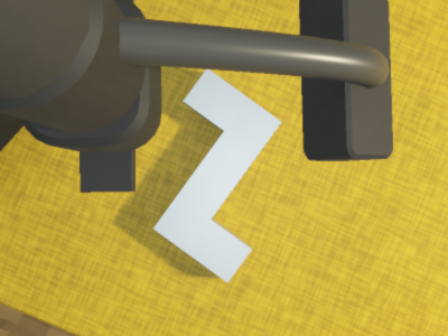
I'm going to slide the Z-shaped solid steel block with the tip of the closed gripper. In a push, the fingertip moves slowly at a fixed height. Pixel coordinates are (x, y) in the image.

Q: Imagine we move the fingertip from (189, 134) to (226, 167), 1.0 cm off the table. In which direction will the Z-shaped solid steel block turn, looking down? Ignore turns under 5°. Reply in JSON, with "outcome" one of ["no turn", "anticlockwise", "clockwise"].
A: {"outcome": "clockwise"}
